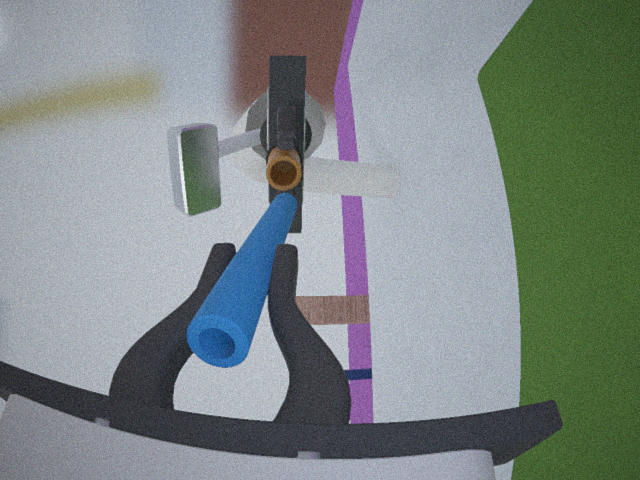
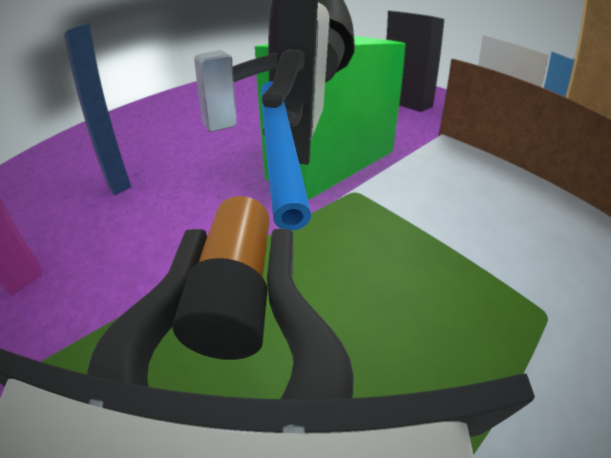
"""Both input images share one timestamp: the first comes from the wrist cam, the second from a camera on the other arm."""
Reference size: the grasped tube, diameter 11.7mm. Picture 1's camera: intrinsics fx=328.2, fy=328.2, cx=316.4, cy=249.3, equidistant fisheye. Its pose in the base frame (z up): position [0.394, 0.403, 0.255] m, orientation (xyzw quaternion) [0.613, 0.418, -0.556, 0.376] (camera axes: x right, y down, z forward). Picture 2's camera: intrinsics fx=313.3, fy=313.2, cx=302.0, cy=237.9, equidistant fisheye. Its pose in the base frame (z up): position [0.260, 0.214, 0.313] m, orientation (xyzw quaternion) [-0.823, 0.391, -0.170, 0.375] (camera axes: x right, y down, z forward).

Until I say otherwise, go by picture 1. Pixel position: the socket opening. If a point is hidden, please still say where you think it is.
(283, 173)
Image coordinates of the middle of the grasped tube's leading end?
(285, 204)
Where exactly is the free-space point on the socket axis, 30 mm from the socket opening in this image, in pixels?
(283, 194)
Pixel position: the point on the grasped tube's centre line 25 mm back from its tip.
(278, 218)
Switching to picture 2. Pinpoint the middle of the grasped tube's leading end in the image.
(292, 217)
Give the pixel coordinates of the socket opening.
(242, 218)
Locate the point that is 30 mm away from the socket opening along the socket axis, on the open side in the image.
(254, 170)
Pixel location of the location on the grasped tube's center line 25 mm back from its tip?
(284, 170)
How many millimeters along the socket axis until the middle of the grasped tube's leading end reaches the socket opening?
1 mm
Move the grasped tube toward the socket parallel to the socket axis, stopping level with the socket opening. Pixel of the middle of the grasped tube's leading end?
(292, 219)
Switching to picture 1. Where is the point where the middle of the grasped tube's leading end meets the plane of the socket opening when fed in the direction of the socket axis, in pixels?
(285, 203)
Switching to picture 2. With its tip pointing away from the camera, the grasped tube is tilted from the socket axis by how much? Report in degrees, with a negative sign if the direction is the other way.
+5
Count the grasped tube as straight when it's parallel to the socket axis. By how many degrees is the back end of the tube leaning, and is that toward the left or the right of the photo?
9°, toward the left.
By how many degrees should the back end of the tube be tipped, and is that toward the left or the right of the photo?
9°, toward the right.
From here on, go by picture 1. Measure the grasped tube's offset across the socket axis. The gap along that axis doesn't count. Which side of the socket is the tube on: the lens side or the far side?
the far side
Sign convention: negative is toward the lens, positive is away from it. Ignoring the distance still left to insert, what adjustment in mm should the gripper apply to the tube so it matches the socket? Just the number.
-15
